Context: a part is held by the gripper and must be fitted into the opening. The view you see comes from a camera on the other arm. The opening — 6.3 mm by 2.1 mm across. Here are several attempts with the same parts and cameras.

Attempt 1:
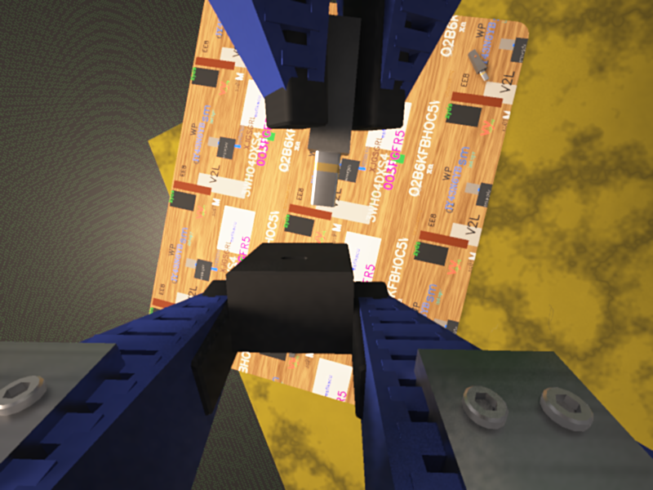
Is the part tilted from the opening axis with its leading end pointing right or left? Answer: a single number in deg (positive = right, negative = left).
-7
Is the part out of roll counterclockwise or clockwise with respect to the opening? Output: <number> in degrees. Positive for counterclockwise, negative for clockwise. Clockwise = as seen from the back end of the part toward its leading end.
1
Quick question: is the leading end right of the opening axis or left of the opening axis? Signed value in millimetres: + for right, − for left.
6.7
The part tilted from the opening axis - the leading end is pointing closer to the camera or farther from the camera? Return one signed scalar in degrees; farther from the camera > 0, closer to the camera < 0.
0
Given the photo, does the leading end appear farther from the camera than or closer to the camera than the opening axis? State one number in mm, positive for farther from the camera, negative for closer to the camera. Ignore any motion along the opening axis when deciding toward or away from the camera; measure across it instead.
-0.5

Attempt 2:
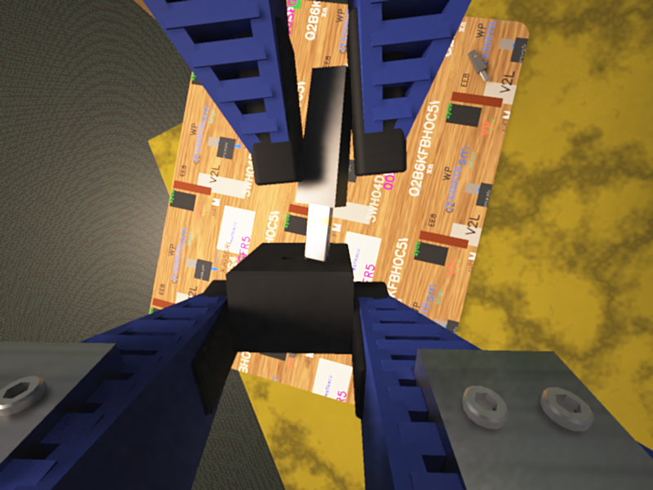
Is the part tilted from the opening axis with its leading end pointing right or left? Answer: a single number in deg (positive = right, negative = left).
-6
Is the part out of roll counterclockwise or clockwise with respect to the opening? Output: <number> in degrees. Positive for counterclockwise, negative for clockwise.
-25
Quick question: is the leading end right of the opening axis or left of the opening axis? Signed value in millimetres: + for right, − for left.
4.9
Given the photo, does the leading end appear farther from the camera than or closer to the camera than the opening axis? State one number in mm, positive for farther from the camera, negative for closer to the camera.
-6.0

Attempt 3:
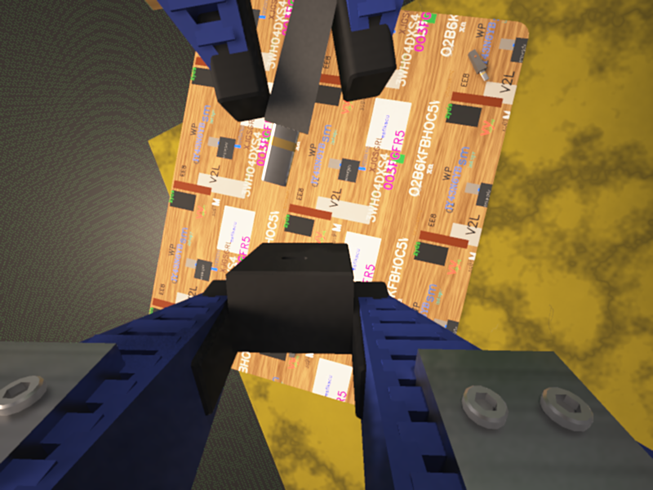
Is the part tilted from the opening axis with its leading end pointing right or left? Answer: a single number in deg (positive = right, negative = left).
-16
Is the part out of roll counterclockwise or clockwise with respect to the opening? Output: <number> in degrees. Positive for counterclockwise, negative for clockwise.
9
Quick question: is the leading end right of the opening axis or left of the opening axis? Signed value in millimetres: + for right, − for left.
-4.0
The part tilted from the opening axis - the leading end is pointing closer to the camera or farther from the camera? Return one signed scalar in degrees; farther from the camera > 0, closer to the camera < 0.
9
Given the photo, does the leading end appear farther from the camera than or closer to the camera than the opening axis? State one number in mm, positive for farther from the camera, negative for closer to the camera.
-0.8

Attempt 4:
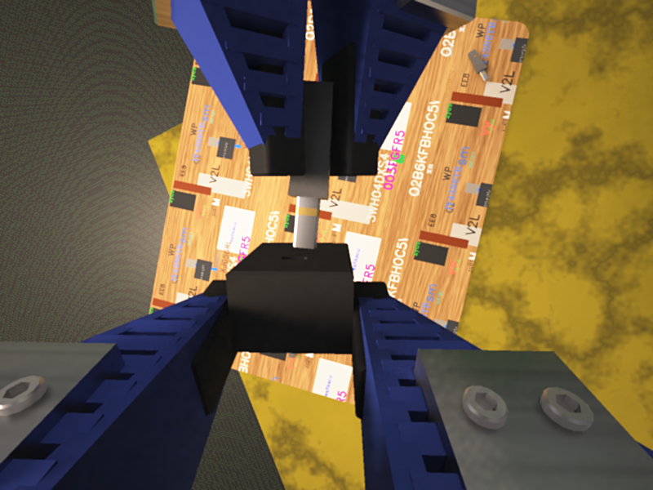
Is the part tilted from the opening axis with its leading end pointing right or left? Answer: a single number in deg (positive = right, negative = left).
-6
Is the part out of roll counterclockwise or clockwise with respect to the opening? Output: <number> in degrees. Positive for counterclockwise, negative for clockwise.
-1
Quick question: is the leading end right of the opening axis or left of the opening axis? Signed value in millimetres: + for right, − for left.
2.5
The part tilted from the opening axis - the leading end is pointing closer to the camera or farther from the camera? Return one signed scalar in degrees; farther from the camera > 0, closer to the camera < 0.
-8
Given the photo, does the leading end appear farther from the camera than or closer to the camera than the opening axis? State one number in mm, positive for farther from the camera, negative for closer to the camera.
-0.3

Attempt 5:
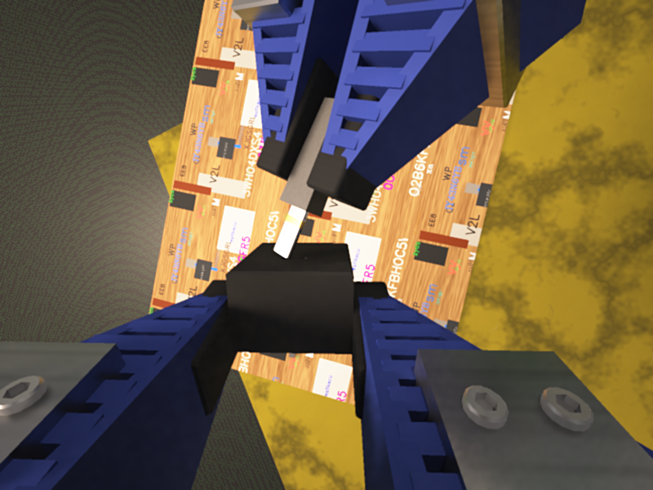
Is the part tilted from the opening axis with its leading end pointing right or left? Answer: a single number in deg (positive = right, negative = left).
-23
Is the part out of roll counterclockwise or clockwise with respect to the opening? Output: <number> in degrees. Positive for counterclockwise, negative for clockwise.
-37
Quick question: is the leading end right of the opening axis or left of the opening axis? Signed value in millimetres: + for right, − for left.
-2.9
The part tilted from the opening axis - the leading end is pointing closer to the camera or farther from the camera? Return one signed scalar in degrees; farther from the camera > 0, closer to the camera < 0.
-3
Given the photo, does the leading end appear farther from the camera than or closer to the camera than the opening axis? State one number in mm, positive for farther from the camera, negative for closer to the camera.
0.6

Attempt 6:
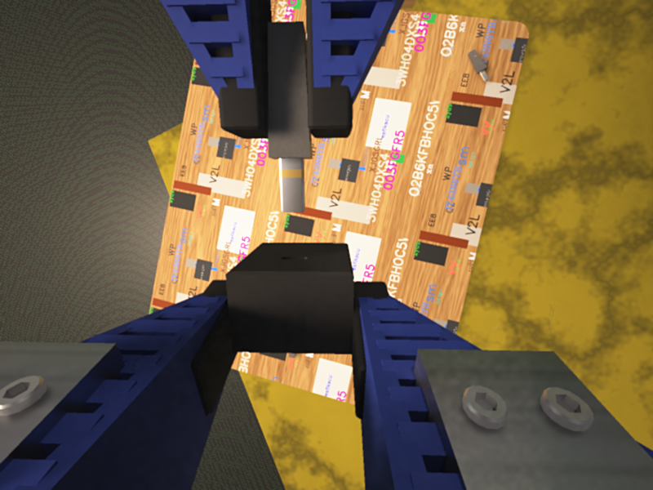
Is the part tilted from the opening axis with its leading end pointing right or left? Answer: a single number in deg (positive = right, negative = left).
0
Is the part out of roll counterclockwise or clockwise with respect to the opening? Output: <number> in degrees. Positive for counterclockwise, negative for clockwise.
0
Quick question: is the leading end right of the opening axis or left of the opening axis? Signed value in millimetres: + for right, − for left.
0.0
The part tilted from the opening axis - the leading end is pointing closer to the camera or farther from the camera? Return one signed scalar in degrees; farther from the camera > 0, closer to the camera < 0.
0
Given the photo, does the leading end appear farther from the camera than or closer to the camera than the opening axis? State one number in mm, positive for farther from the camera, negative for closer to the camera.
0.0

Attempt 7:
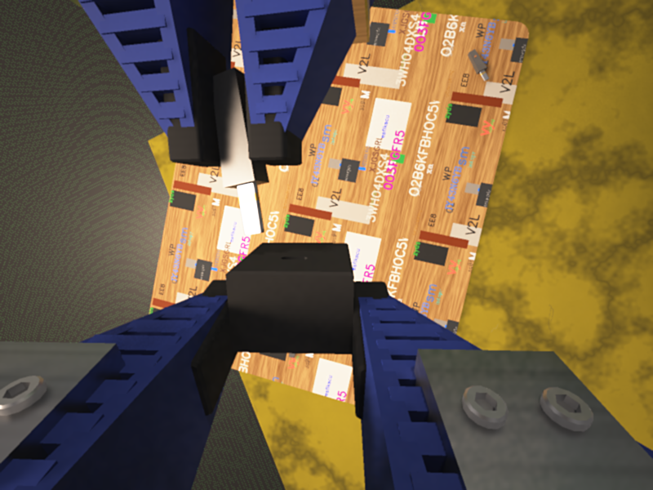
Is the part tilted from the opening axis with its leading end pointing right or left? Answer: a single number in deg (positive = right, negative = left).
6
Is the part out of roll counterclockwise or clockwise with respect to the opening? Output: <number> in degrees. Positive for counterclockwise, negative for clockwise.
-20
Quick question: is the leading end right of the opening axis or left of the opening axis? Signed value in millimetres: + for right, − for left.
-9.0
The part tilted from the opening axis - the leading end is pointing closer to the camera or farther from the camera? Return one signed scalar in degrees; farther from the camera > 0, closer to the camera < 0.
-10
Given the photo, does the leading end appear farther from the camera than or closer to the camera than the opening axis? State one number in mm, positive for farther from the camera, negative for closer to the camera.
3.9

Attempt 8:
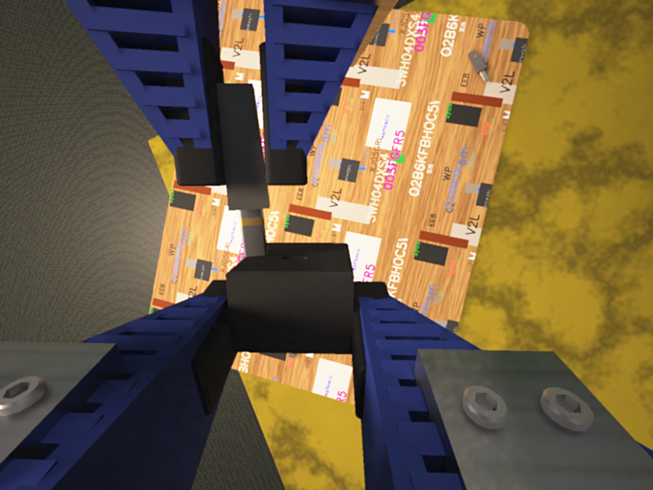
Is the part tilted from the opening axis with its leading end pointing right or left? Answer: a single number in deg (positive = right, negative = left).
3
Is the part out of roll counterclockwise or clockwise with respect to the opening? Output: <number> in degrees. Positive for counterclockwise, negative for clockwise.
11
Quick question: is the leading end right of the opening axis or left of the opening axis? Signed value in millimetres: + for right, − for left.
-8.9
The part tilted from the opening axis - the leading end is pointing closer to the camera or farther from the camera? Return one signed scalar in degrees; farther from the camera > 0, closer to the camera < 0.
4
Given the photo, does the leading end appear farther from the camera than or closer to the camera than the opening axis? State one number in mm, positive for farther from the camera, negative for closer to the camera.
3.3
